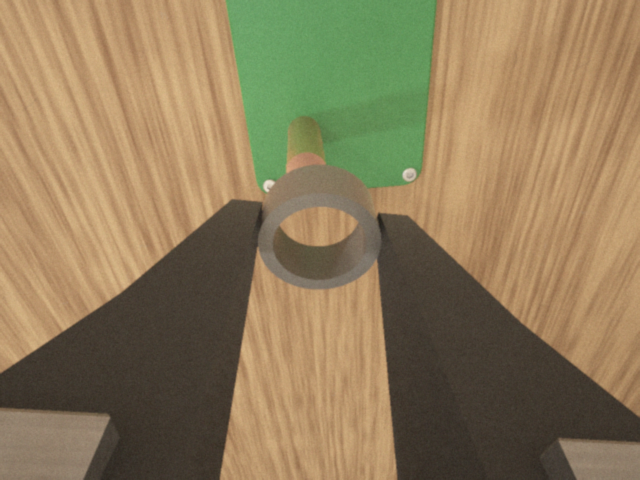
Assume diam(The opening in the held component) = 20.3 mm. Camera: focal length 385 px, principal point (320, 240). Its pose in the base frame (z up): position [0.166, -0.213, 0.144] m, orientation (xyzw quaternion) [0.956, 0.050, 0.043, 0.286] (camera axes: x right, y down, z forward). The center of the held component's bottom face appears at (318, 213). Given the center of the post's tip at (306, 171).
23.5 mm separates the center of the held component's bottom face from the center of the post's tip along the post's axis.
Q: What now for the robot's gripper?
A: Tilt the held component's rear end 2° right and 5° toward the camera, pivoting on its leading end. Then guide it straight on.
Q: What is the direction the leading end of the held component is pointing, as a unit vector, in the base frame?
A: [0.02, 0.08, -1.00]
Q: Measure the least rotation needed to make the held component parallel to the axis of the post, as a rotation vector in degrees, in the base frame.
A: [-5, 1, 0]
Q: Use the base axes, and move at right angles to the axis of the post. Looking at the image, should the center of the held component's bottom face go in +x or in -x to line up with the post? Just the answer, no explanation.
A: -x
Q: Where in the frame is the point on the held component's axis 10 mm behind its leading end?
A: (319, 239)
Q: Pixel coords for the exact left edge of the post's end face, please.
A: (286, 173)
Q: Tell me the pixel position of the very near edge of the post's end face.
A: (305, 152)
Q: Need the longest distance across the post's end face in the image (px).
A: 41
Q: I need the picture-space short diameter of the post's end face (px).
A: 38
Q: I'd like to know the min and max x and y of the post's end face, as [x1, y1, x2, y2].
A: [286, 152, 327, 190]
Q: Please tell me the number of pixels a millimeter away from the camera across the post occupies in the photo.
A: 3.2
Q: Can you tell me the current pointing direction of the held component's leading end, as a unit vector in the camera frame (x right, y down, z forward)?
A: [-0.02, -0.62, 0.79]
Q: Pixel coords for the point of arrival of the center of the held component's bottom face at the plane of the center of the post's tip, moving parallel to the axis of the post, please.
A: (314, 174)
